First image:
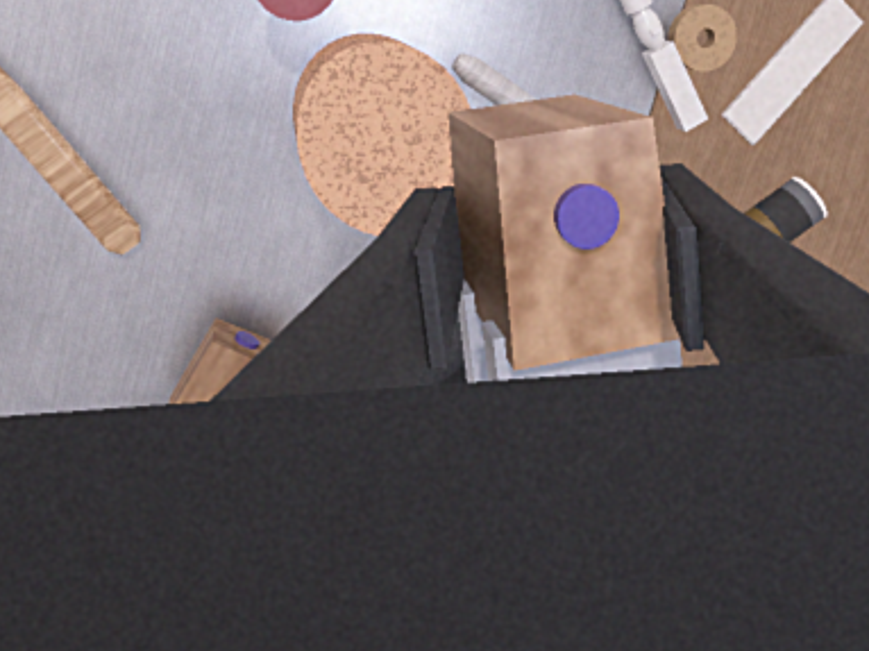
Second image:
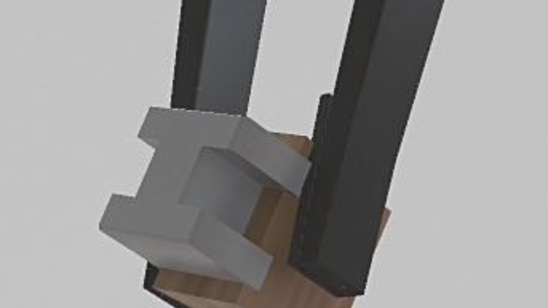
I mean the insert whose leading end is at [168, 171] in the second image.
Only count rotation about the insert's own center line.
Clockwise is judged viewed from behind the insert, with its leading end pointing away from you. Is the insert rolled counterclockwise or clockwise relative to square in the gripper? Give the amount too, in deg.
counterclockwise, 15.5°
